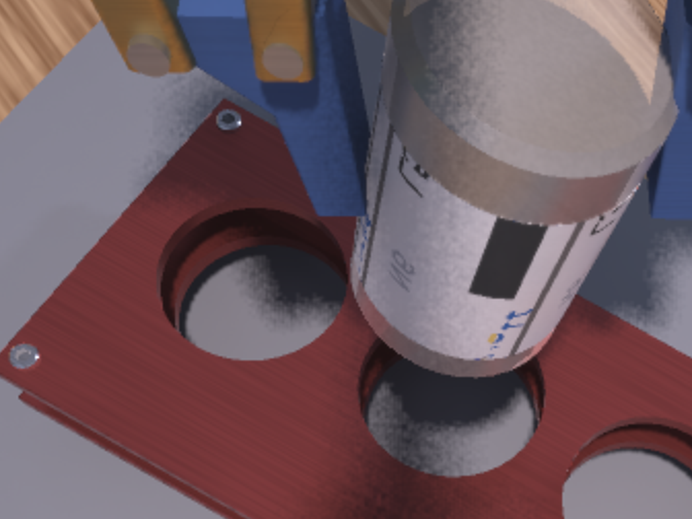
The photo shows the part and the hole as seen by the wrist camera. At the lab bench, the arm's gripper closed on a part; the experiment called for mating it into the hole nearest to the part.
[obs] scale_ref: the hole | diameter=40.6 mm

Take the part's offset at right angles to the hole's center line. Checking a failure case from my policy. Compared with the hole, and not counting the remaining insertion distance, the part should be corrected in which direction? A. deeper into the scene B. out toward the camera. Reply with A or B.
B
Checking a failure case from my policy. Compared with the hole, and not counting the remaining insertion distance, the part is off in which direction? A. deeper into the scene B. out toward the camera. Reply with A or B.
A
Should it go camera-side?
Yes.
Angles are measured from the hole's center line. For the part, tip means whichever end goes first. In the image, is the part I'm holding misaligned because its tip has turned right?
No
